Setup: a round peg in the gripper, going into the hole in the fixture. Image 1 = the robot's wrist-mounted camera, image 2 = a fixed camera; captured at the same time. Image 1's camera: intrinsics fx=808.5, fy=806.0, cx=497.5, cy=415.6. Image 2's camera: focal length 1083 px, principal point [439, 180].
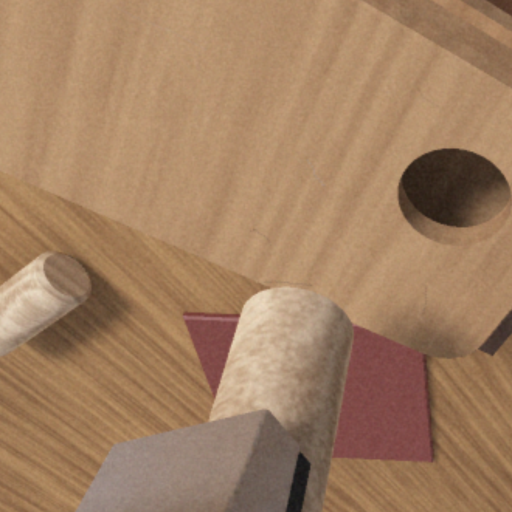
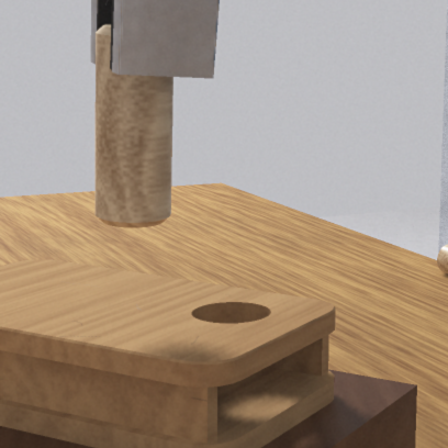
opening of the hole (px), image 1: [454, 199]
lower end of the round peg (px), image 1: [299, 320]
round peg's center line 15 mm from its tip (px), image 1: [277, 411]
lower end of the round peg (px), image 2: [133, 220]
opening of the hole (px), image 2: [231, 312]
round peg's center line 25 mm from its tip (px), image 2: [134, 93]
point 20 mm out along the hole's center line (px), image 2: [232, 216]
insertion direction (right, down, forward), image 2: [-0.03, 0.99, 0.15]
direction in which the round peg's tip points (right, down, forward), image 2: [-0.07, 0.98, 0.20]
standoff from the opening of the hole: 20.0 mm
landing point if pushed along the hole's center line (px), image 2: [134, 319]
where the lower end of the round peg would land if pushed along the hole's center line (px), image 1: [328, 226]

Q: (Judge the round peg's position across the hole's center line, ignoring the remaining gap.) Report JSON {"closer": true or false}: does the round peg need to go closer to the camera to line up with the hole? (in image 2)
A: {"closer": false}

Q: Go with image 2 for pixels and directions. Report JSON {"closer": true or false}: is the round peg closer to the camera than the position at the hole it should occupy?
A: {"closer": true}

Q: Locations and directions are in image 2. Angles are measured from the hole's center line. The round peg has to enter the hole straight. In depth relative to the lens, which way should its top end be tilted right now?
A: Away from the lens

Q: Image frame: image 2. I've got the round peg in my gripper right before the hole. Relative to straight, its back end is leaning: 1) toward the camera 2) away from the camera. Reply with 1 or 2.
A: 1

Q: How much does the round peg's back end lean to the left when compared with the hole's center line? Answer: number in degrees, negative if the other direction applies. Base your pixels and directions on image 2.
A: -1

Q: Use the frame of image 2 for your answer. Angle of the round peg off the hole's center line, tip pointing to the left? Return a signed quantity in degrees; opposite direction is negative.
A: +1
